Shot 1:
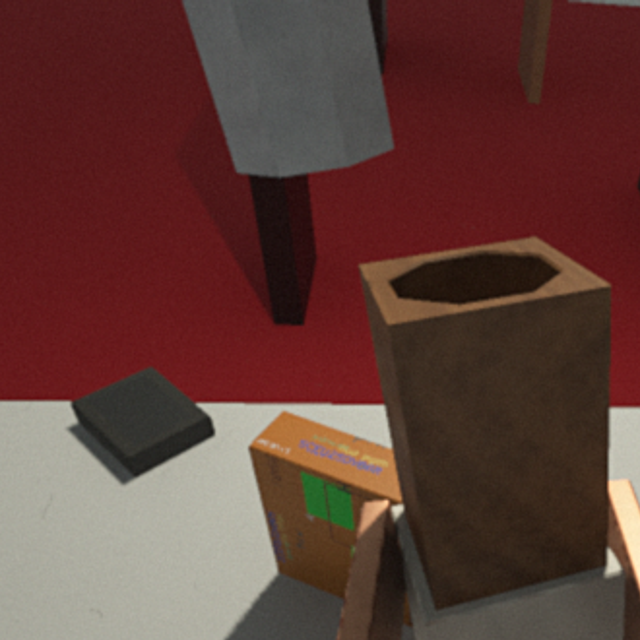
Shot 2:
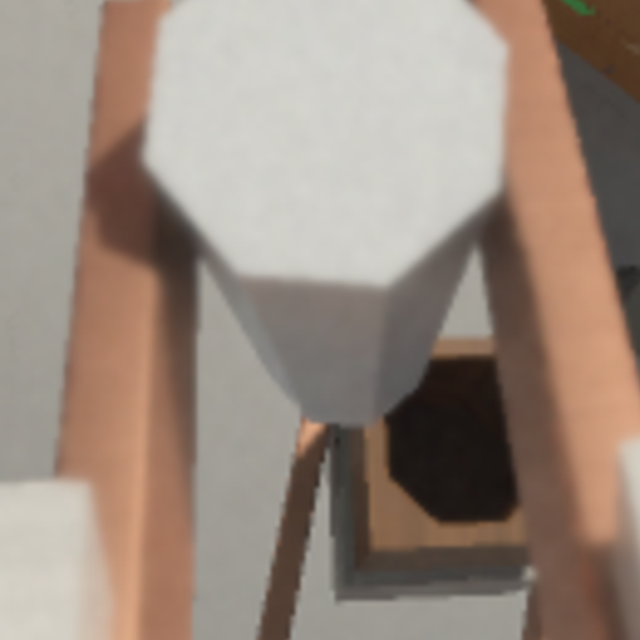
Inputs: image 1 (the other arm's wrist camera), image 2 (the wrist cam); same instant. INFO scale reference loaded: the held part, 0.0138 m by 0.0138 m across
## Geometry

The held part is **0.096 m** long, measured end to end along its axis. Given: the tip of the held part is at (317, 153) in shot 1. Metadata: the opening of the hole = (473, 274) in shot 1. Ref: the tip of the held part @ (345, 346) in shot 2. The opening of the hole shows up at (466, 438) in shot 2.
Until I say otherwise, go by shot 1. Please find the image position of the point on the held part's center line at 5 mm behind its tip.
(302, 91)

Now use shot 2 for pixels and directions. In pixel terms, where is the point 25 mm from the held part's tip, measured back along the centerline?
(342, 314)

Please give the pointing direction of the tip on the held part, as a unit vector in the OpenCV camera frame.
[0.02, 0.32, 0.95]

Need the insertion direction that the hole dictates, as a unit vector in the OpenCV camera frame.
[-0.03, 0.40, 0.91]

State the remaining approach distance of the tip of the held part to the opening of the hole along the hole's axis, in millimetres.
11.2 mm

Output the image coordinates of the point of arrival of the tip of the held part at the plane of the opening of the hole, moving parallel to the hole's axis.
(340, 368)

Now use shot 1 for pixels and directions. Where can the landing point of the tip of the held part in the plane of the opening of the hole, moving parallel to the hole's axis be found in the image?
(341, 274)

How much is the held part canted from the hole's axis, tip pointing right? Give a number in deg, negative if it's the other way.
2

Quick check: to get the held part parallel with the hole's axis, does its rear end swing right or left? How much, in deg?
2 deg right

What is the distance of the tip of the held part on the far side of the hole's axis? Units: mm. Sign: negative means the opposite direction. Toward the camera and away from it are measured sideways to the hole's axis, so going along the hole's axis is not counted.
5.4

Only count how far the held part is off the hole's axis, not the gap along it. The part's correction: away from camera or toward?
Toward the camera.

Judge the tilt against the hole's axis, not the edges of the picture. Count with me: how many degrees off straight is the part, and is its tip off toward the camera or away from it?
5 degrees, away from the camera.

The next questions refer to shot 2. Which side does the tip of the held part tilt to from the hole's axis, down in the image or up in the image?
up

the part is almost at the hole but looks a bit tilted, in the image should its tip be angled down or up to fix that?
its tip should be angled down.
